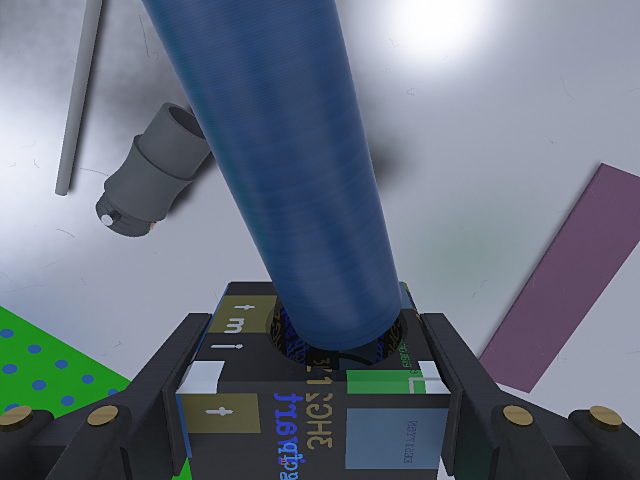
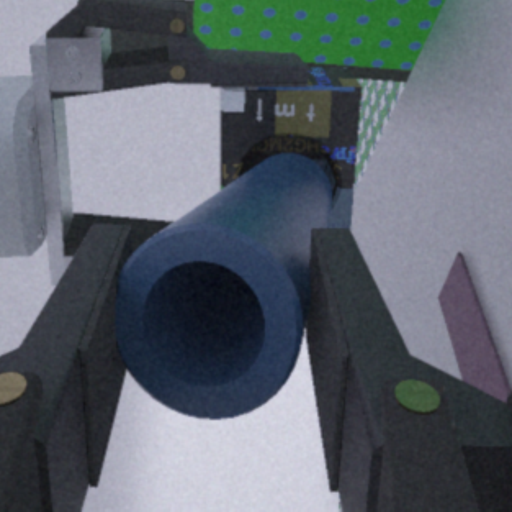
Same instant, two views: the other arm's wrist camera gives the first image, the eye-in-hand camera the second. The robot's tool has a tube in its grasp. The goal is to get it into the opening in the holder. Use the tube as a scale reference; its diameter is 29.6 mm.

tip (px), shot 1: (345, 304)
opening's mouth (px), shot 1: (336, 320)
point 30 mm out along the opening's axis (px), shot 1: (337, 215)
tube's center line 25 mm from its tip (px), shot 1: (319, 227)
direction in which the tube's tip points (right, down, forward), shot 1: [0.27, 0.80, 0.53]
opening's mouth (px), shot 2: (288, 183)
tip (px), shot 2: (288, 195)
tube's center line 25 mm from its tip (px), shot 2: (280, 208)
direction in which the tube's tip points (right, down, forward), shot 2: [0.20, -0.03, 0.98]
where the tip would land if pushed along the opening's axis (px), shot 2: (287, 189)
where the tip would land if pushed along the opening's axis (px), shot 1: (345, 320)
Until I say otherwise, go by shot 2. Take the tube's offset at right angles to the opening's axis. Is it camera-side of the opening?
No.
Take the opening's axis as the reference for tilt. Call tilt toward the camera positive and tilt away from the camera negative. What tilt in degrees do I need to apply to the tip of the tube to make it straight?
+18°
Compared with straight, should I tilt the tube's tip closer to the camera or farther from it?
Closer to the camera.
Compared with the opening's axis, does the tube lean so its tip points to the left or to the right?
right
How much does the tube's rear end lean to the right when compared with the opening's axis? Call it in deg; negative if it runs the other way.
-7
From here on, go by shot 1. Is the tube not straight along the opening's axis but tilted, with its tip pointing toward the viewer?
no
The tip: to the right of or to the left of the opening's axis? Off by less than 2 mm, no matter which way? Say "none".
right
